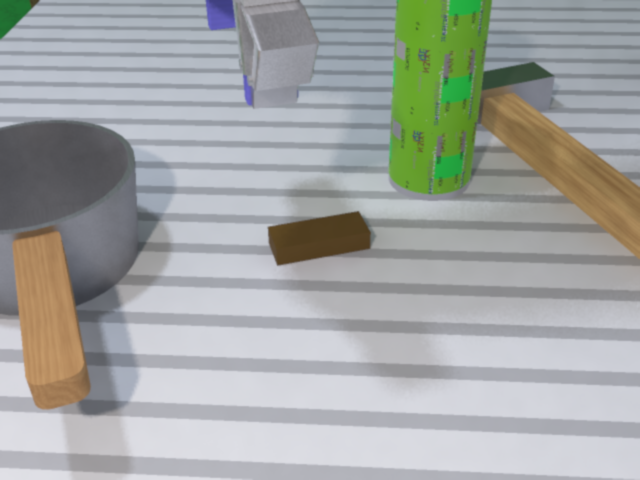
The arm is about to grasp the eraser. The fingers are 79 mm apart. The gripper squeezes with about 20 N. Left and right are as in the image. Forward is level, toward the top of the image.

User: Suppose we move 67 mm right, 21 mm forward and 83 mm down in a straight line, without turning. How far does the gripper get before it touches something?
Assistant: All the way
